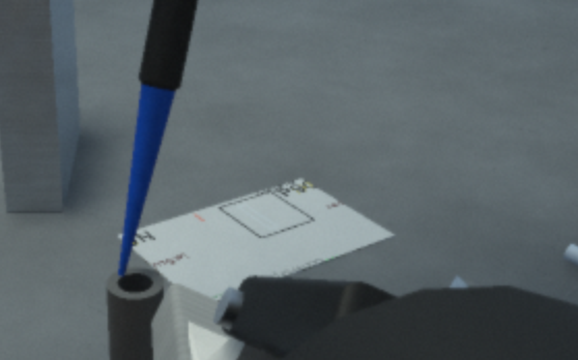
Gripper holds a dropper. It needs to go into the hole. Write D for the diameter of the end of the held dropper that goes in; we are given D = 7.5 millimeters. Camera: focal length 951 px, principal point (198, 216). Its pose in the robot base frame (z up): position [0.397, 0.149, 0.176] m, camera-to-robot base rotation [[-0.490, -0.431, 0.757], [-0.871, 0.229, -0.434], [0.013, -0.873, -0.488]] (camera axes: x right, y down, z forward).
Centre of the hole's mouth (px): (135, 282)
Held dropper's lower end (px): (121, 275)
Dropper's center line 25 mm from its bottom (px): (142, 166)
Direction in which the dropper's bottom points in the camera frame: [-0.20, 0.96, 0.18]
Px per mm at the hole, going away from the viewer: 2.5
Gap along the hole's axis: 2 mm
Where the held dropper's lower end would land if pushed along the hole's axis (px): (121, 281)

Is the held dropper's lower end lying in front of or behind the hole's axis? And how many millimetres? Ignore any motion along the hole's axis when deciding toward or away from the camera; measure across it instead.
1 mm behind

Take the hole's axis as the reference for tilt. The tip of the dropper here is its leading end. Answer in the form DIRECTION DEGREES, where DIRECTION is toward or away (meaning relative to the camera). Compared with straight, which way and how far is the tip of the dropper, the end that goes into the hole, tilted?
toward 18

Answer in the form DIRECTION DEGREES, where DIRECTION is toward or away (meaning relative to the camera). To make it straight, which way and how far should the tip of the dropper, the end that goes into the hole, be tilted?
away 18

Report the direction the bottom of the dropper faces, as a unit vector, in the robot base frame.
[-0.18, 0.32, -0.93]

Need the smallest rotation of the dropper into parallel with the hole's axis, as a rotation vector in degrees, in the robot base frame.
[-19, -10, 0]

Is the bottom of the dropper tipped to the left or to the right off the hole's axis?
Left

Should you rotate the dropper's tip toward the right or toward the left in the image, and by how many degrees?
Toward the right, 12°

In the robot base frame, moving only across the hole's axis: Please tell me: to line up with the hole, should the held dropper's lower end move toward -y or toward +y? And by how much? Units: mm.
2 mm -y

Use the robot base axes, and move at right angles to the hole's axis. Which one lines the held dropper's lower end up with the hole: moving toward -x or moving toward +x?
-x
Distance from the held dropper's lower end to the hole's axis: 3 mm
